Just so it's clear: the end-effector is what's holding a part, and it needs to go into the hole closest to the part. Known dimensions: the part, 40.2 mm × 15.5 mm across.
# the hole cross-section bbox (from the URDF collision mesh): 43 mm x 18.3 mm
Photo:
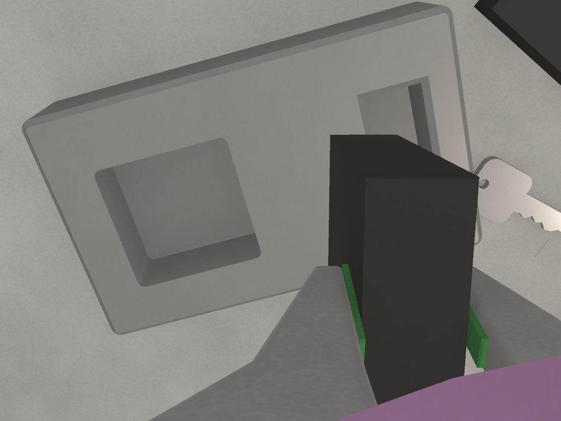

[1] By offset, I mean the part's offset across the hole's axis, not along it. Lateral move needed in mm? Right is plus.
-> 23.0 mm
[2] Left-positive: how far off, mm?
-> 23.0 mm
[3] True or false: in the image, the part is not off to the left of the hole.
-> False
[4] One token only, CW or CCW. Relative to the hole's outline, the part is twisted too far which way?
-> CW
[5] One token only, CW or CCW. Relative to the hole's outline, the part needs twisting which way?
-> CCW
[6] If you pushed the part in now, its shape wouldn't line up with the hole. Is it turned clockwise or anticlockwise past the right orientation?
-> It's turned clockwise past it.
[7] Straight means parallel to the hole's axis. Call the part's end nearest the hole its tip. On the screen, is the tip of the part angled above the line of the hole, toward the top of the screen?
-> No
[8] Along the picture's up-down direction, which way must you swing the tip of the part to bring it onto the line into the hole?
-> Upward
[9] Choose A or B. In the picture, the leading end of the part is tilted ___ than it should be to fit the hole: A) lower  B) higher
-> A
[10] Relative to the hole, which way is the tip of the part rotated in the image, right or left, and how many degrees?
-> Right, 3 degrees
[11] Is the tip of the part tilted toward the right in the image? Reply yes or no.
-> yes
